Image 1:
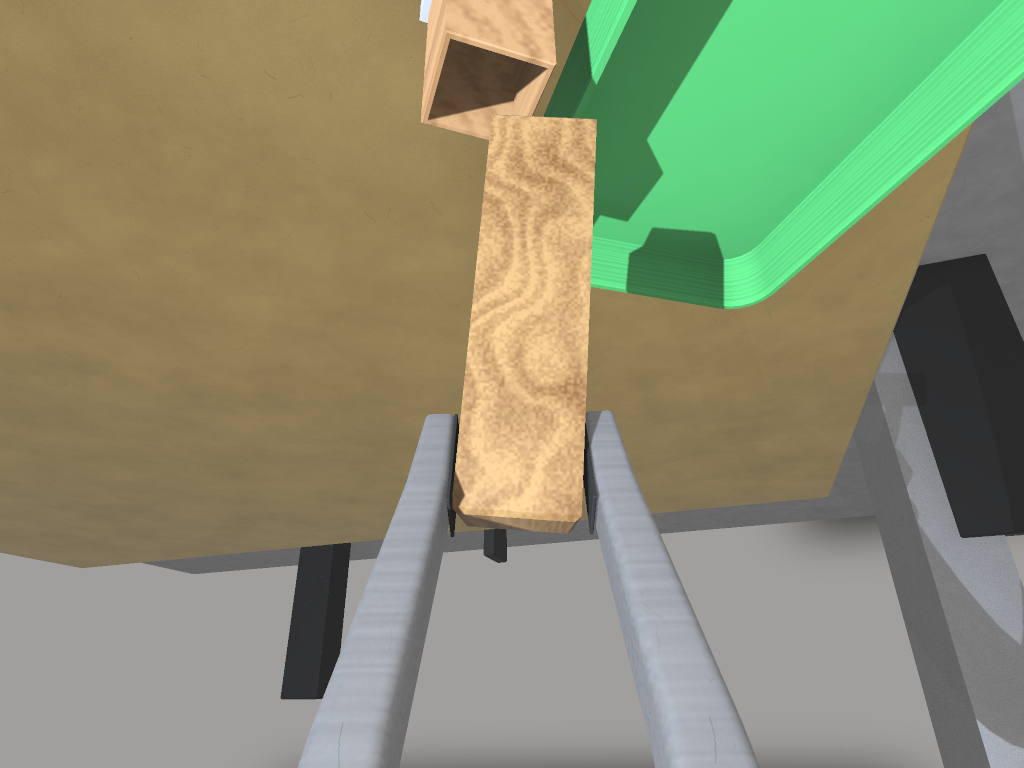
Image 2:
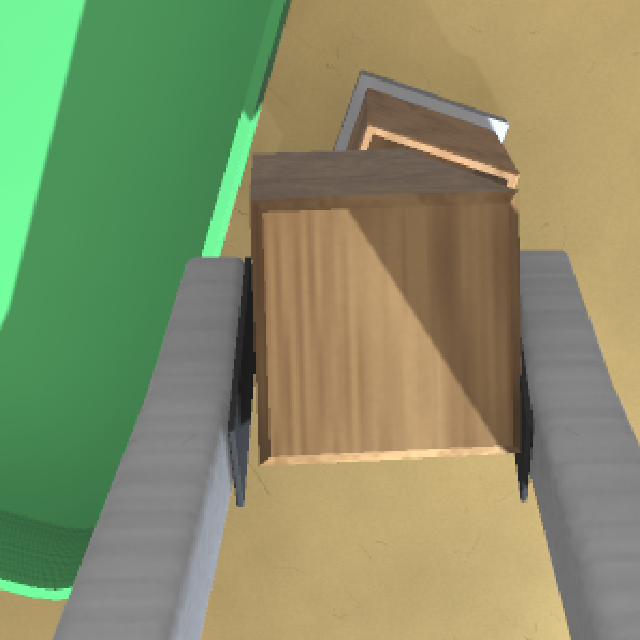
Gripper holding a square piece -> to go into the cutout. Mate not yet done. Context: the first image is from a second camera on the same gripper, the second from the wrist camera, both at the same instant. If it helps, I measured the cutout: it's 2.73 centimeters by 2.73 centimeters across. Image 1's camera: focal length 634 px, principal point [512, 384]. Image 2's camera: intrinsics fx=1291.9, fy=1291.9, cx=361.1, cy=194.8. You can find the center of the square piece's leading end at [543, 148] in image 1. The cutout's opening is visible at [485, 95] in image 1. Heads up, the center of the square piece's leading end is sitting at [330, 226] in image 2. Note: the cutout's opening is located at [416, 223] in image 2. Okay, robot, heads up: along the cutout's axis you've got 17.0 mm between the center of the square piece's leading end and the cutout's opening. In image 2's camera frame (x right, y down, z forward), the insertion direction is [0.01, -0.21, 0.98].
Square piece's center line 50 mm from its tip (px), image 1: [531, 313]
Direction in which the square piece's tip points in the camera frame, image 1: [0.07, -0.95, 0.32]
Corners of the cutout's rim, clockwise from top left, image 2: [372, 133], [508, 179], [459, 310], [326, 265]
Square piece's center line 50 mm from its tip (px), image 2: [351, 262]
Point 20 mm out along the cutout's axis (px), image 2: [420, 249]
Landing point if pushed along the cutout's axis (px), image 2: [333, 205]
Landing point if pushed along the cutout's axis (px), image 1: [541, 105]
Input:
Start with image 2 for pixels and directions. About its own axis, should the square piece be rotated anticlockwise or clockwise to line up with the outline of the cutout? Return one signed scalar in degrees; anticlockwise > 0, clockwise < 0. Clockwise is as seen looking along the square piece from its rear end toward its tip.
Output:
-20
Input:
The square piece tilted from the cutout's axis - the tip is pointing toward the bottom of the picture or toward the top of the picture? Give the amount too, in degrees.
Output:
Down, 8°
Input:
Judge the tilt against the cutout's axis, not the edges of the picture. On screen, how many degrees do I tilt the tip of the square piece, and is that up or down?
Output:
8°, up
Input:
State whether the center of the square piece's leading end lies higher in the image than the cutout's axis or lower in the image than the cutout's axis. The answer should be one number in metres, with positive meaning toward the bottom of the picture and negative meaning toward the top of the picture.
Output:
-0.004
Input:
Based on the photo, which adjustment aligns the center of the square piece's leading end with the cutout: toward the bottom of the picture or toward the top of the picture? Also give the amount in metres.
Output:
Down, 0.004 m
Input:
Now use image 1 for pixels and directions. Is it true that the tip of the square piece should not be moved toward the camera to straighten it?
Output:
Yes
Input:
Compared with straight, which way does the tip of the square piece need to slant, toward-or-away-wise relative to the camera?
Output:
Away from the camera
